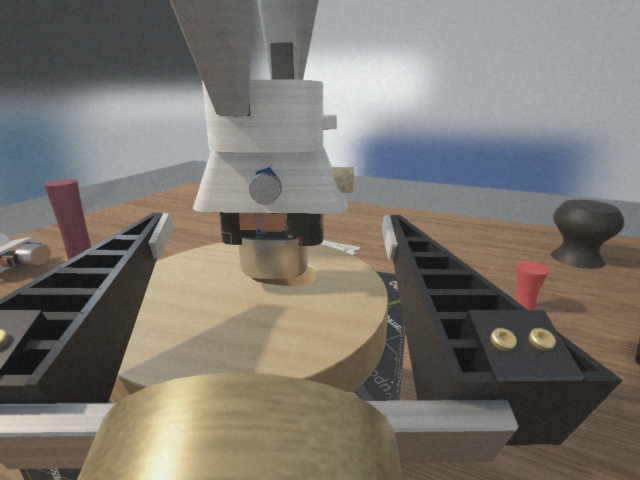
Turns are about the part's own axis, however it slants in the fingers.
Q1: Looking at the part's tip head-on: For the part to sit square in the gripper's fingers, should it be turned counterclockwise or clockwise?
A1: counterclockwise
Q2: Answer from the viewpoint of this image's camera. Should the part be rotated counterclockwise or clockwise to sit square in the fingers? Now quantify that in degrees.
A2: clockwise, 14°
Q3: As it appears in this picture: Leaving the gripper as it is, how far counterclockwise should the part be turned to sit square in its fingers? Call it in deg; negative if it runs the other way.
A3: -14
